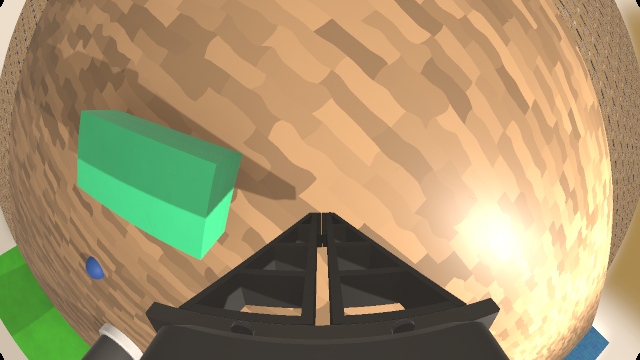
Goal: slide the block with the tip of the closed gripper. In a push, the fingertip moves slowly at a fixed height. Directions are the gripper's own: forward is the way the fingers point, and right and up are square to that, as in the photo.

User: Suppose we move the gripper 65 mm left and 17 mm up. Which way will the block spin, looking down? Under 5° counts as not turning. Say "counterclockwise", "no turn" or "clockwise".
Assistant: no turn

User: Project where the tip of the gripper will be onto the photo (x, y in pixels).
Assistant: (211, 190)

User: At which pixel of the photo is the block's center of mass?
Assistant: (143, 171)

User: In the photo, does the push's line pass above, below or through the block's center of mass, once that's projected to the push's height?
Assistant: Through it
